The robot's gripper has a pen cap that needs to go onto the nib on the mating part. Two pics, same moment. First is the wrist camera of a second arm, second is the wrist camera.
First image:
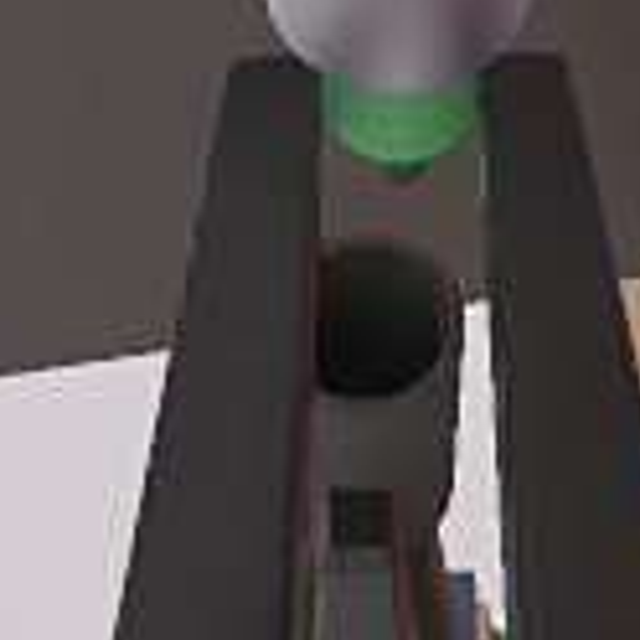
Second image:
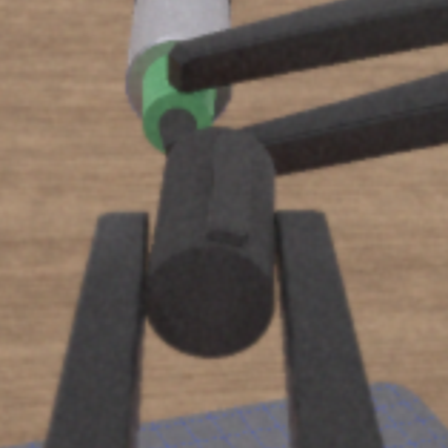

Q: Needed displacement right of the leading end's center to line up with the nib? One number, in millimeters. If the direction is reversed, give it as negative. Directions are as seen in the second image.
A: -6.8
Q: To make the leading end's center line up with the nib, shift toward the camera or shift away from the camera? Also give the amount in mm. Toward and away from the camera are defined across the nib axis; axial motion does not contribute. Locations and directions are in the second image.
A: away, 3.3 mm
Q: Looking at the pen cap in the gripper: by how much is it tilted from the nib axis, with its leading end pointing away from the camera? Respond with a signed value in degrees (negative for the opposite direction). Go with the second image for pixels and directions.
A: 1
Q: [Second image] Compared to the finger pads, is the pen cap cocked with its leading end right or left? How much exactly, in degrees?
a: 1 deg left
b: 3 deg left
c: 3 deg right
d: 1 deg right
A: c
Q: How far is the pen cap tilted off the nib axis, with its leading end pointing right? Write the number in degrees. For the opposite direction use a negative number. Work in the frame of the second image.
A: 3
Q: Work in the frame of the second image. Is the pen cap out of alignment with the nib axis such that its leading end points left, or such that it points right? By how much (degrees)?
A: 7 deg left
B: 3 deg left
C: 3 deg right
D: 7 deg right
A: C
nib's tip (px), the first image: [401, 165]
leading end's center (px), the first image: [364, 321]
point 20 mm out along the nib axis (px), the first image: [402, 282]
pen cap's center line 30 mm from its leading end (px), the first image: [365, 456]
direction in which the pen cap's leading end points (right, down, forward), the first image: [0.07, -0.56, -0.82]
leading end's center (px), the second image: [219, 175]
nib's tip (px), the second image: [176, 152]
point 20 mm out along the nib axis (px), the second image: [173, 214]
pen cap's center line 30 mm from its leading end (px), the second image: [211, 280]
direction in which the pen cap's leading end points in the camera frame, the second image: [-0.02, -0.44, 0.90]
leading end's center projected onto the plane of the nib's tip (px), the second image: [218, 134]
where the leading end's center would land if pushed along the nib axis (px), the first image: [361, 240]
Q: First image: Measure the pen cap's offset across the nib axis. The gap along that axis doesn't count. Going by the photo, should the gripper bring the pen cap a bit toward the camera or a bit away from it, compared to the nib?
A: A bit away from the camera, 6.8 mm.
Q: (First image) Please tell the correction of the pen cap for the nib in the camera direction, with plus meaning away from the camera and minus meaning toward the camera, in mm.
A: +6.8 mm
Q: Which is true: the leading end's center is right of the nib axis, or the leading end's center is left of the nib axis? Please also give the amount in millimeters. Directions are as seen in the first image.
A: left, 3.3 mm
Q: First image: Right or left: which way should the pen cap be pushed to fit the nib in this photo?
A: It should be pushed to the right.
